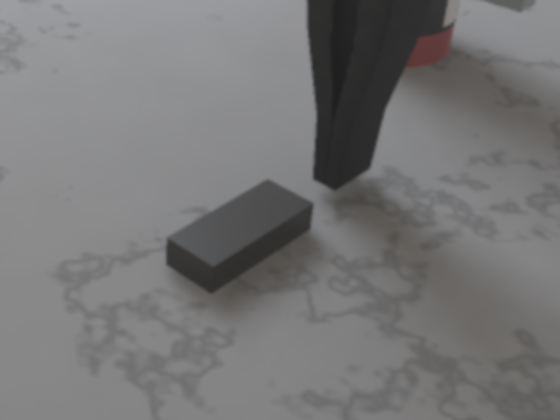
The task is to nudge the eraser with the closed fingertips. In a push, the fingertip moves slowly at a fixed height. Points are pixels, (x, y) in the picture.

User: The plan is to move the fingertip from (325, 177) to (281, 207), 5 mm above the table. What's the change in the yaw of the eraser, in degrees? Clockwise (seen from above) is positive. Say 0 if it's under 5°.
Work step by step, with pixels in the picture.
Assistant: In the picture, it goes mostly left.
The center of mass is at (241, 233).
The push's line passes through the center of mass.
Pushing left, through the center of mass, slides it with almost no turn.
Answer: 0
